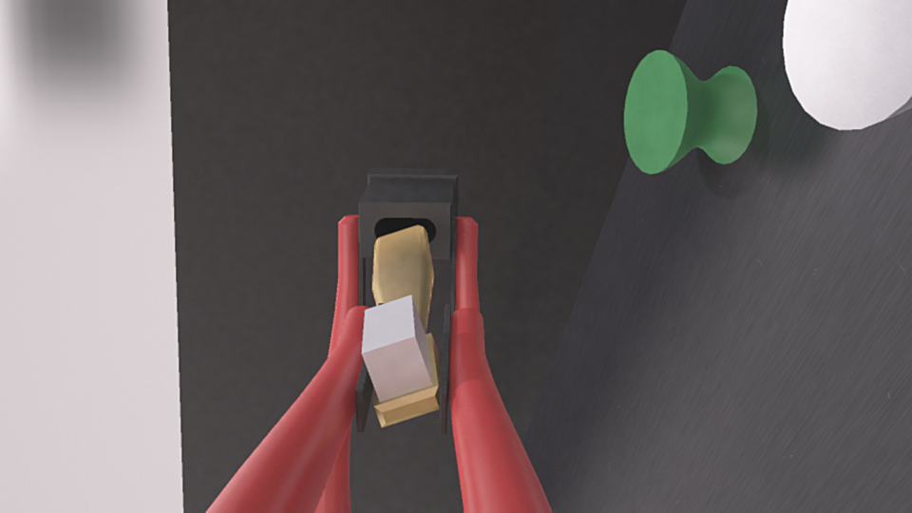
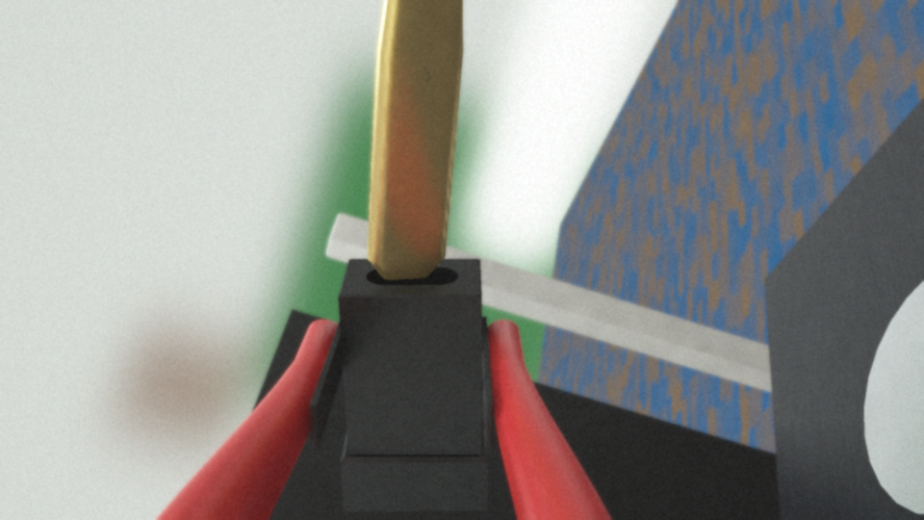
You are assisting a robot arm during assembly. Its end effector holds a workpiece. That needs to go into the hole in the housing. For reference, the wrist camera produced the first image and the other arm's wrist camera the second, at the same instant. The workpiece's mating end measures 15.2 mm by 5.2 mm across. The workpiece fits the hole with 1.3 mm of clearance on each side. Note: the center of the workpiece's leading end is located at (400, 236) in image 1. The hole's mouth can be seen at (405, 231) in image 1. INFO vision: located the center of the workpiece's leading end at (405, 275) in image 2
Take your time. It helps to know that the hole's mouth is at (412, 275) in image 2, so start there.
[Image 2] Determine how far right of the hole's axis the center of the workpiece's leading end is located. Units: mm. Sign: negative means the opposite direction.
-1.3
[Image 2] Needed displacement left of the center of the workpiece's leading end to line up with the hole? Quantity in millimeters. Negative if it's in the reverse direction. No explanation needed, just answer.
-1.3
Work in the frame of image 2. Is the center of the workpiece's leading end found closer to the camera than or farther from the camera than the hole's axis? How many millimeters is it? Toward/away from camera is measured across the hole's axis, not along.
Closer, 1.3 mm
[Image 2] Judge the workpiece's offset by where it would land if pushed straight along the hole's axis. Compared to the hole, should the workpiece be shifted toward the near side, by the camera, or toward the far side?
Toward the far side, 1.3 mm.
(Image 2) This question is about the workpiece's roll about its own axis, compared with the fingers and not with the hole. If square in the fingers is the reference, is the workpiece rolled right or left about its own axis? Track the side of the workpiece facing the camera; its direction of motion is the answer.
Right
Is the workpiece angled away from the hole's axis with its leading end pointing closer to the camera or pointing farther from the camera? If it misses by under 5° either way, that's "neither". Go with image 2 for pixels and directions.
neither
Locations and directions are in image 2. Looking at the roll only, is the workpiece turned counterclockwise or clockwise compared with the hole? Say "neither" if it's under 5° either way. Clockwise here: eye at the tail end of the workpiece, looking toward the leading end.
Counterclockwise
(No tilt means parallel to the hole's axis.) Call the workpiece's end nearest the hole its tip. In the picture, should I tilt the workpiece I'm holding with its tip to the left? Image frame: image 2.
No
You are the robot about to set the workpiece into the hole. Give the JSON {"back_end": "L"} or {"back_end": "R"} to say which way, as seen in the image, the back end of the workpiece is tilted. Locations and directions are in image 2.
{"back_end": "R"}
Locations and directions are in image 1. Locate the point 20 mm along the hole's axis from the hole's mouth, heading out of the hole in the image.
(400, 249)
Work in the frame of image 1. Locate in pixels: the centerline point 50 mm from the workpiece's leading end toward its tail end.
(403, 290)
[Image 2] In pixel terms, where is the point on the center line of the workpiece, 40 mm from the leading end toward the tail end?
(419, 66)
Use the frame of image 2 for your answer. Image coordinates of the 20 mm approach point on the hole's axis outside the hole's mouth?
(409, 177)
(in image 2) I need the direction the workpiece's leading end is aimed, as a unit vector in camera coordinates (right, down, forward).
[-0.09, 0.90, 0.42]
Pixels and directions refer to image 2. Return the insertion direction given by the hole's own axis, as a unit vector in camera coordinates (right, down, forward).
[0.00, 0.91, 0.42]
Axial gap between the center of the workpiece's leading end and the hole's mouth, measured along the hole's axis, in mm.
0.9 mm
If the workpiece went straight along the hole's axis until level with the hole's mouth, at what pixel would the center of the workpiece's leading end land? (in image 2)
(405, 279)
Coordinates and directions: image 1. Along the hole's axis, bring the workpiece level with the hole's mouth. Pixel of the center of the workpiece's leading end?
(400, 235)
